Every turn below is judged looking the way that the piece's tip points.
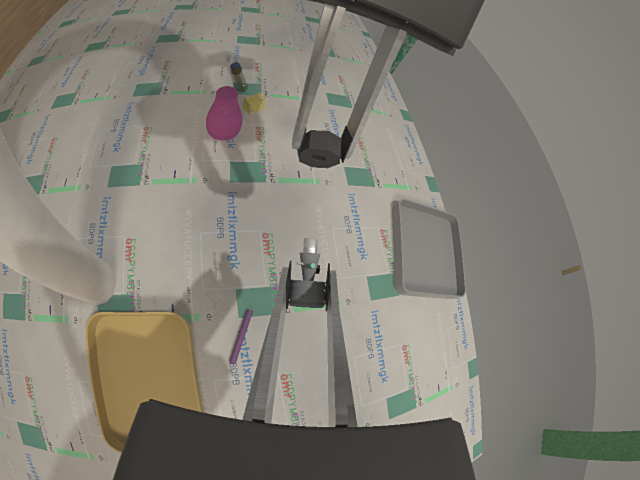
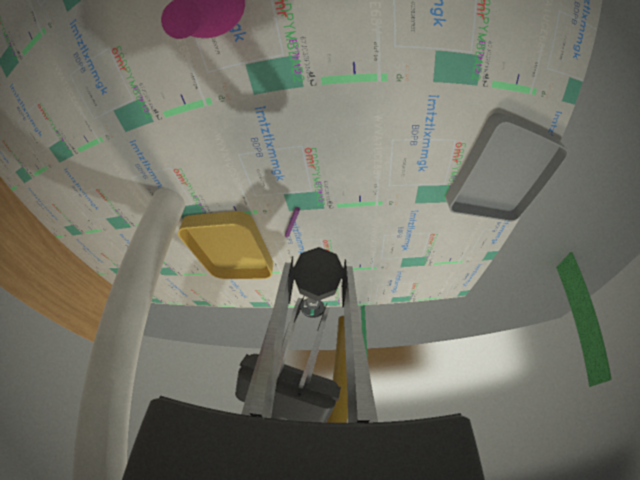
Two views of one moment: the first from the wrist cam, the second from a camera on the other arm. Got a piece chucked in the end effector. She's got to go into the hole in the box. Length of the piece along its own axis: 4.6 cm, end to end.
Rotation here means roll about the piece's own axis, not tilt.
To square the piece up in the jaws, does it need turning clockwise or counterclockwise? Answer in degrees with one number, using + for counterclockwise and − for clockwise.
14
